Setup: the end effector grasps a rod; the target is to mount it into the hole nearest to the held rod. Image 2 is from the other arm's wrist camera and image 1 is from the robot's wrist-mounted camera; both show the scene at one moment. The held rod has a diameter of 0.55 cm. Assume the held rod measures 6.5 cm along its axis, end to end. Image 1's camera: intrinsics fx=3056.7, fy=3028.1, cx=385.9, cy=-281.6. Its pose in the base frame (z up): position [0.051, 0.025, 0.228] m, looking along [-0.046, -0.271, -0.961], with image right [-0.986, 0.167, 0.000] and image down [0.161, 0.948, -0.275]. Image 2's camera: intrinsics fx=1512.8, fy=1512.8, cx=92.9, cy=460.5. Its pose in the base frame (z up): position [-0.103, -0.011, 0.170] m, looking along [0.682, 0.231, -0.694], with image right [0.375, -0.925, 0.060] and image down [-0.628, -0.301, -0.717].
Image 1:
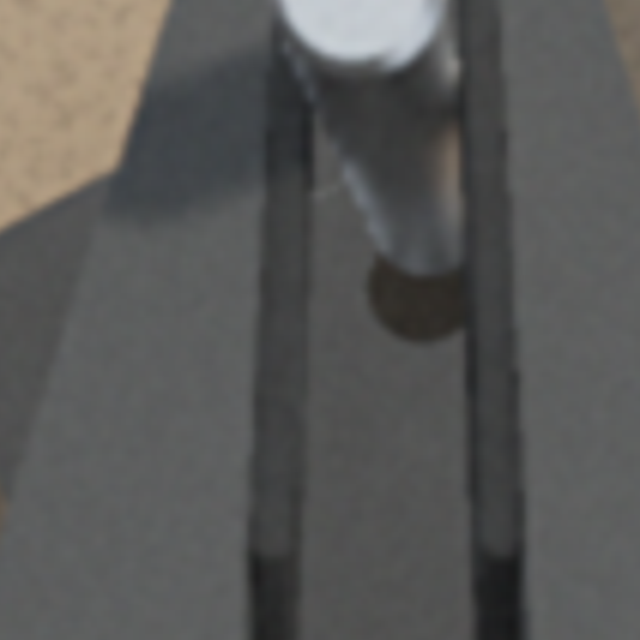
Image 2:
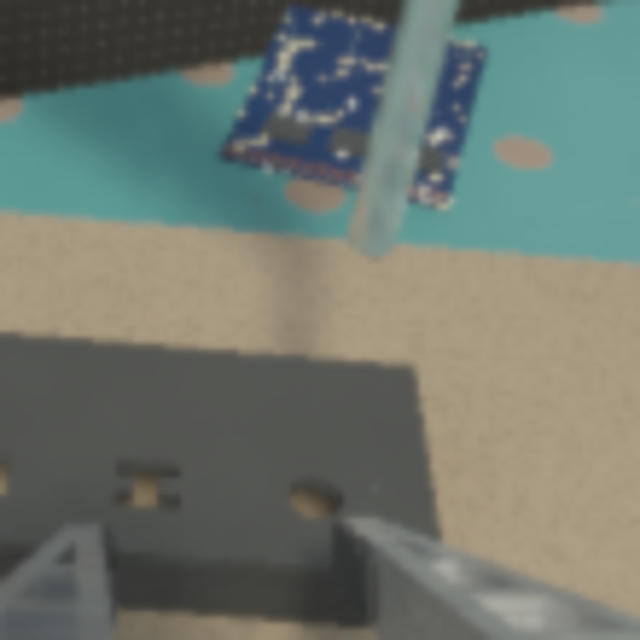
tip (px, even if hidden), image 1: (427, 224)
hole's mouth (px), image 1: (423, 286)
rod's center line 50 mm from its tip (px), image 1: (378, 65)
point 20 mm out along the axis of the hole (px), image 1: (427, 254)
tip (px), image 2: (369, 247)
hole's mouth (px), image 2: (316, 497)
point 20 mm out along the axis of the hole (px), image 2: (341, 386)
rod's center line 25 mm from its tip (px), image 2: (418, 49)
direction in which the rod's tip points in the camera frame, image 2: [-0.09, 0.74, 0.66]
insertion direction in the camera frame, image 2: [-0.06, 0.72, 0.69]
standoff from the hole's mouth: 41.2 mm
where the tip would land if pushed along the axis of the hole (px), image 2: (312, 494)
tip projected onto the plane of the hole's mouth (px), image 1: (419, 296)

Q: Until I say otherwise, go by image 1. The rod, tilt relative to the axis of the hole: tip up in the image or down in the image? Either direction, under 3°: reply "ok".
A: ok

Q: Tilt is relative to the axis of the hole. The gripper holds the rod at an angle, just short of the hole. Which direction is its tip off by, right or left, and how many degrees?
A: Right, 2.8 degrees

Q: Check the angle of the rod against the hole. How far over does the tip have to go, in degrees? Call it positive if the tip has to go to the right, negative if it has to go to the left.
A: -2.8°

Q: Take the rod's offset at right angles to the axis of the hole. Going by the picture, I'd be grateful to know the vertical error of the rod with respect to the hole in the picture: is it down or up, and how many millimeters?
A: Down, 0.7 mm

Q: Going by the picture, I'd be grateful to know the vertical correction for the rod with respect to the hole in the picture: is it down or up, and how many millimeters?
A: Up, 0.7 mm

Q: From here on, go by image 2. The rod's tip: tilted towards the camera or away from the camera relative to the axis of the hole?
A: towards

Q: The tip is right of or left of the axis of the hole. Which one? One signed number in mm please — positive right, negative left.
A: -0.5

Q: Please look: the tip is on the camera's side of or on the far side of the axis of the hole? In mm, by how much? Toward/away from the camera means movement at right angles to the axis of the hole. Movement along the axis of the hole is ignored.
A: far side, 0.5 mm
